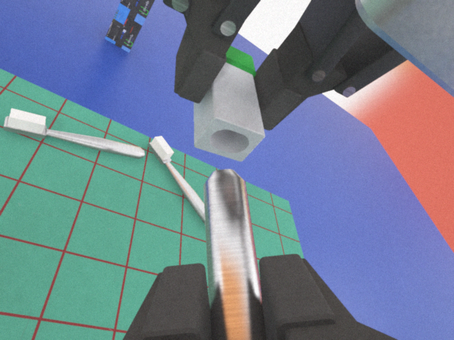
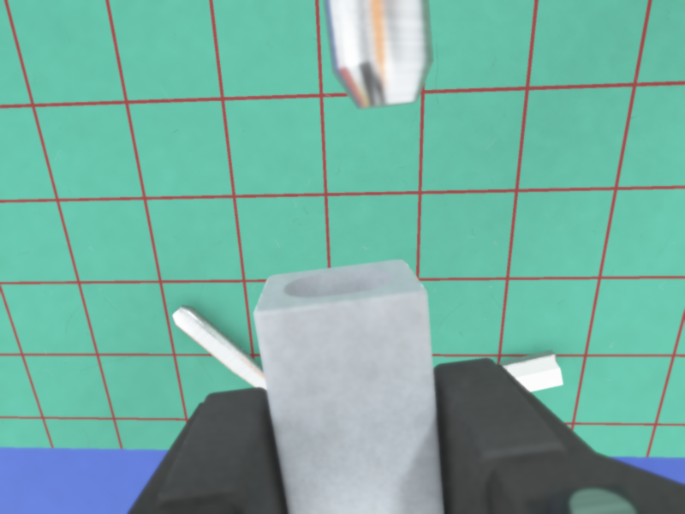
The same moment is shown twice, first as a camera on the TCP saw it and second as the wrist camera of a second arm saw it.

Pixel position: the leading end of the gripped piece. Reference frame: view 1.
(223, 174)
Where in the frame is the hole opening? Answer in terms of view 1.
(229, 141)
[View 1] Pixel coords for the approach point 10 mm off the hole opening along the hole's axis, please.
(231, 163)
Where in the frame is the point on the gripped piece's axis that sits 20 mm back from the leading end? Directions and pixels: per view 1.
(229, 236)
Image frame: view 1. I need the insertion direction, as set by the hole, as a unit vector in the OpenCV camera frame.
[-0.07, -0.80, 0.60]
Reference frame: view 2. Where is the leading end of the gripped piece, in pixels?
(387, 105)
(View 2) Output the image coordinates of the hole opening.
(338, 282)
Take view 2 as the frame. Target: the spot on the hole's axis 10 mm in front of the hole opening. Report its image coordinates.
(328, 209)
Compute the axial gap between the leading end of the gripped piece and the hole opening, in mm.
21.7
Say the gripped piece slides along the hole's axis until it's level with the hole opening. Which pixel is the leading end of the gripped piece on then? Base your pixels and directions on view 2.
(403, 289)
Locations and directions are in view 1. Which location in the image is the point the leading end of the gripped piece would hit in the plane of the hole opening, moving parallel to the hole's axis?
(219, 123)
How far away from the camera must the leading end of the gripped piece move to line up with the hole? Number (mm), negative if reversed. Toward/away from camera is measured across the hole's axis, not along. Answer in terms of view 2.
+6.0
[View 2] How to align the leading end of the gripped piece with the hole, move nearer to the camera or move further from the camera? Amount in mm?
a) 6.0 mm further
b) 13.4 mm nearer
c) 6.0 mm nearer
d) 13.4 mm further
a
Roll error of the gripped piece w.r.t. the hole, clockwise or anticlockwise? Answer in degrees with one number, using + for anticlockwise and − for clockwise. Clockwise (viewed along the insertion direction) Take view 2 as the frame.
+32.6
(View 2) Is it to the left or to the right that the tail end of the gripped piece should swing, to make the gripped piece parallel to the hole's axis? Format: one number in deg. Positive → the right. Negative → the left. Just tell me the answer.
+0.8
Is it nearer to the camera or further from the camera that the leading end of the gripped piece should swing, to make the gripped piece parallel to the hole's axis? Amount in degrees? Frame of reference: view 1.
0.5° further
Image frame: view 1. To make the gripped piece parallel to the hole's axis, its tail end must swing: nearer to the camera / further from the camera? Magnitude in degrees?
0.5° nearer
